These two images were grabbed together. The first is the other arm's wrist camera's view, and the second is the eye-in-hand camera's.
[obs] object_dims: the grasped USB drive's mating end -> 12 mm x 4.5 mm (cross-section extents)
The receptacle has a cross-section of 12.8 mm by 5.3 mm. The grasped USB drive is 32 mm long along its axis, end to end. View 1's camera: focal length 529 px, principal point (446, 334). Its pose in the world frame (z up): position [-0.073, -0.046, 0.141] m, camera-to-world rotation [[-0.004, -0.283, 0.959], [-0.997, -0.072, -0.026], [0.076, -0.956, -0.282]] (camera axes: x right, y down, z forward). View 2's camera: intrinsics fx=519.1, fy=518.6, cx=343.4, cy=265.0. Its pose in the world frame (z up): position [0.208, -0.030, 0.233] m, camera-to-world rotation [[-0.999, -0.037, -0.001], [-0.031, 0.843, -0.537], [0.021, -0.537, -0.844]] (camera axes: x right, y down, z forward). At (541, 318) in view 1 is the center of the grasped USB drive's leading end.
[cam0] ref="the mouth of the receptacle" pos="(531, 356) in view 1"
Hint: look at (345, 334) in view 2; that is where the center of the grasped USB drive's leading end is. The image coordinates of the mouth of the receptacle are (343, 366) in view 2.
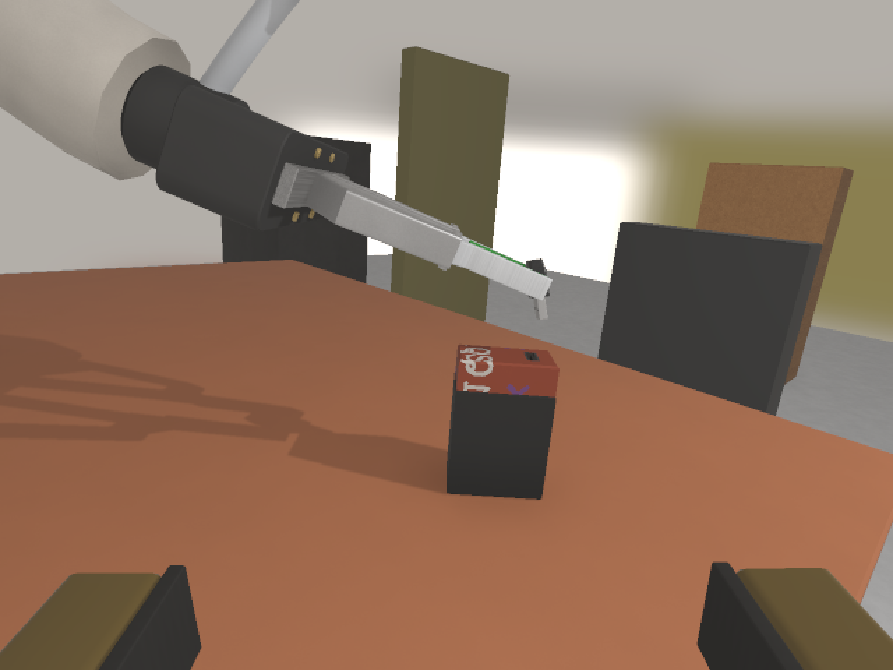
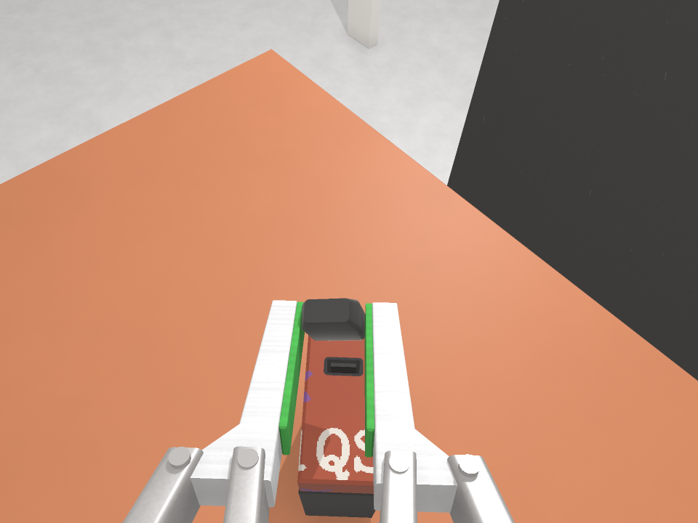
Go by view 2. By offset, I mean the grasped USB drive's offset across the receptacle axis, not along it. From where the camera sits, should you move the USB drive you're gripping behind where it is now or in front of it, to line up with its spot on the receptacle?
In front

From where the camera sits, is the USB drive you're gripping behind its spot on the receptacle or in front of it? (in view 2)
Behind

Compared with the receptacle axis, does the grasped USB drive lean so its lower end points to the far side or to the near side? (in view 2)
Far side

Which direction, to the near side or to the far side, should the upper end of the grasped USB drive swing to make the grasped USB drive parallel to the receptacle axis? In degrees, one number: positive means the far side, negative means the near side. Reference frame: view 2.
+13

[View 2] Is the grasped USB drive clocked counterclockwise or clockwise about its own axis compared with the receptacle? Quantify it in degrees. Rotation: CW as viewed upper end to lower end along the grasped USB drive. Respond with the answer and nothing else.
0 deg

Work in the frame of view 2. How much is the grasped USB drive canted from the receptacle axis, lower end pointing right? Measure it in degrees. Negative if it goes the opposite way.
+10

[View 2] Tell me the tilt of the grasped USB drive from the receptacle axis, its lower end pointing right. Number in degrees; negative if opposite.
+10

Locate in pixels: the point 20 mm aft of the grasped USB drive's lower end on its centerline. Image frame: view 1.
(536, 282)

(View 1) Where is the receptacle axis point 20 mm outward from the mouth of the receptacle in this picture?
(535, 321)

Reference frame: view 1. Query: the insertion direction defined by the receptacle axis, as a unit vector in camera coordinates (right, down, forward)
[-0.08, 0.96, 0.28]

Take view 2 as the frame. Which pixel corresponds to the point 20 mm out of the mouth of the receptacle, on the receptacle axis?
(344, 344)

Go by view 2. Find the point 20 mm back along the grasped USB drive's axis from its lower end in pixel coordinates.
(334, 320)

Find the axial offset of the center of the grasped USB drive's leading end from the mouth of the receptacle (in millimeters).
22.0 mm

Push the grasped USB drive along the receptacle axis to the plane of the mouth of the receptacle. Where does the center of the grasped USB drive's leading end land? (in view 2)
(343, 358)

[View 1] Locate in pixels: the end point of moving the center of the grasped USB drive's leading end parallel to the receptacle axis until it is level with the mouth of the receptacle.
(536, 356)
